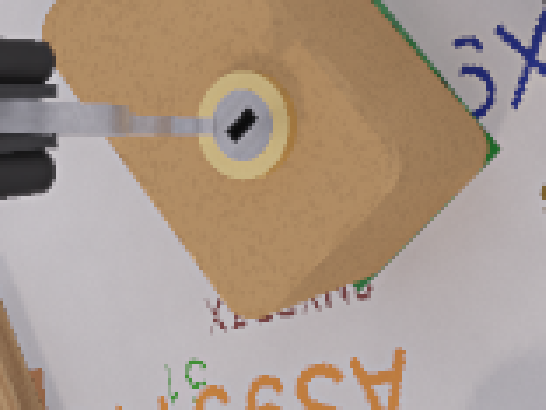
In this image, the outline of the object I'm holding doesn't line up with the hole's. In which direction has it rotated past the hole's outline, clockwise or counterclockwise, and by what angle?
Clockwise, 41.8°.
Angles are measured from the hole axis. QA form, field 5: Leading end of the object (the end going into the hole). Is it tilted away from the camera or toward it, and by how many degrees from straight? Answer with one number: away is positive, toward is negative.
-2.0°
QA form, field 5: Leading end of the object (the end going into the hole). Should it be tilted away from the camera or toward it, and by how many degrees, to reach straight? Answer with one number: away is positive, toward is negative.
2.0°
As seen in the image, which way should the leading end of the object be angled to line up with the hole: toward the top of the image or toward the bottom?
top
